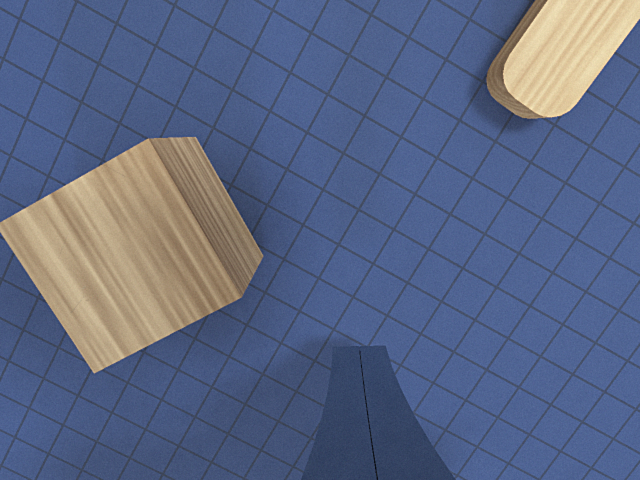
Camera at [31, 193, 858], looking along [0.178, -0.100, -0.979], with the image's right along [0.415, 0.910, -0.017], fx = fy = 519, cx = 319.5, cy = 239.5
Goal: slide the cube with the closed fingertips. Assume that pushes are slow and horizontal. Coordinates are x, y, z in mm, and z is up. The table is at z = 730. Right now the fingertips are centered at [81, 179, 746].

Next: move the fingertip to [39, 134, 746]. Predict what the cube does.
It slides, and turns clockwise by about 30° (seen from above).
